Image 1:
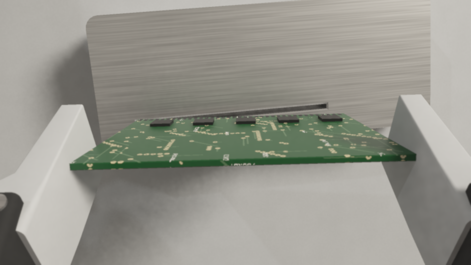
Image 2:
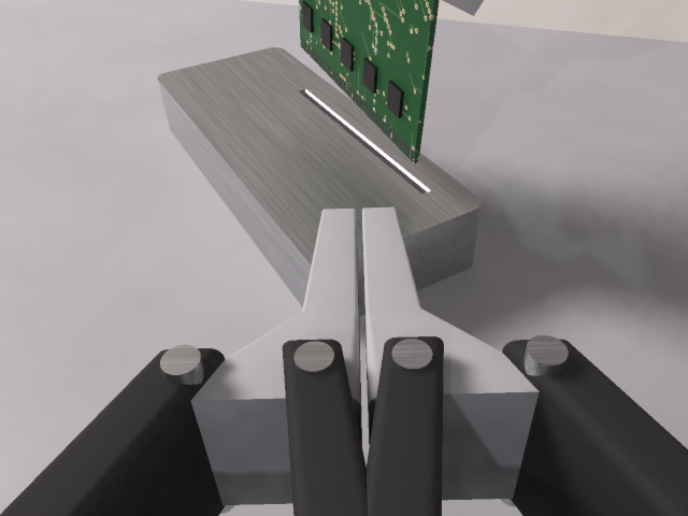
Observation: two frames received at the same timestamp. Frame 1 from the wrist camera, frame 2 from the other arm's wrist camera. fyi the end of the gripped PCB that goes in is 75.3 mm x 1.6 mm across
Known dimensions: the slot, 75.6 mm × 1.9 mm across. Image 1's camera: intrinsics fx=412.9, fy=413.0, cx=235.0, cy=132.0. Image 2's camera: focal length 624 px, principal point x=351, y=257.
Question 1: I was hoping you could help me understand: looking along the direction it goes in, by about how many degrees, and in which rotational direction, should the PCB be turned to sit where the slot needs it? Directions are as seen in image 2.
3° counterclockwise

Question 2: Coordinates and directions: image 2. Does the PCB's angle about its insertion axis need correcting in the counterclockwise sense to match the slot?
Yes.

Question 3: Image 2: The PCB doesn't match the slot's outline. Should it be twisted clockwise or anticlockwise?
anticlockwise

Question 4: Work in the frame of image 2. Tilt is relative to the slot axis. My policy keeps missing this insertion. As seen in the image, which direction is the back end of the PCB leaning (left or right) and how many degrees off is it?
Right, 3 degrees

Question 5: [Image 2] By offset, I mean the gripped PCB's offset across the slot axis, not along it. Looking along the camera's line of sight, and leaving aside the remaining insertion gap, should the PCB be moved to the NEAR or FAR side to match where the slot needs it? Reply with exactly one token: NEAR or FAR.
NEAR

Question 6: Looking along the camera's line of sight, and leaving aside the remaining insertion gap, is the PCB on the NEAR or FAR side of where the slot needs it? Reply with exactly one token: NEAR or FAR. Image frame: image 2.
FAR

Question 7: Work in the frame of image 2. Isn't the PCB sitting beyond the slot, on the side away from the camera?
Yes

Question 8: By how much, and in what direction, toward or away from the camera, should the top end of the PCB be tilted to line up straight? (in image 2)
4° away from the camera

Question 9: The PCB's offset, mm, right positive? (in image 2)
-0.9 mm

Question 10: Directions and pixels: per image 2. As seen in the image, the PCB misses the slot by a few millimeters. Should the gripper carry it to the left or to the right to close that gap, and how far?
To the right, 0.9 mm

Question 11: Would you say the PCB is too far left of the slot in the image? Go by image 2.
Yes
